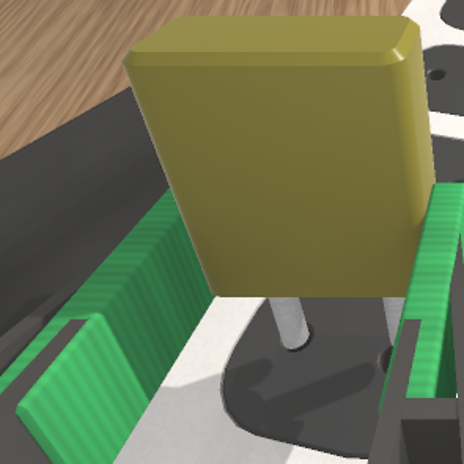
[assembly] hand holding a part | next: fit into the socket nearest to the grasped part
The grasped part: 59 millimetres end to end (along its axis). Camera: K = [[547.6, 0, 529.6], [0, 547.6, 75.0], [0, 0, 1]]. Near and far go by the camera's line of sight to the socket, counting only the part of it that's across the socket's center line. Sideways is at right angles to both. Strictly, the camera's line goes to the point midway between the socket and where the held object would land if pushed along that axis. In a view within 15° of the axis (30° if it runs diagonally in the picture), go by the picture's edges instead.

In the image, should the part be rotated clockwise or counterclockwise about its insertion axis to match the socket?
clockwise
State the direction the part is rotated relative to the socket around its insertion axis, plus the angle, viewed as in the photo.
counterclockwise, 11°
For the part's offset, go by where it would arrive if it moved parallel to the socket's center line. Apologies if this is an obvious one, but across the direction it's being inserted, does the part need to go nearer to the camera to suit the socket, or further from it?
further
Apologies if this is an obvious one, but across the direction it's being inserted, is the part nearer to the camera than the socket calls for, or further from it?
nearer
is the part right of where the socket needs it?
yes
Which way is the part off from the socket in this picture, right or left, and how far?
Right, 1 mm
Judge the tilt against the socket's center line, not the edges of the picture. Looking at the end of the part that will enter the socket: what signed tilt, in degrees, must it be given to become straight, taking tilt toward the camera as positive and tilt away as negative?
-10°
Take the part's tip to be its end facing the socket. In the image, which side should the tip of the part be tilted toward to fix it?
Right
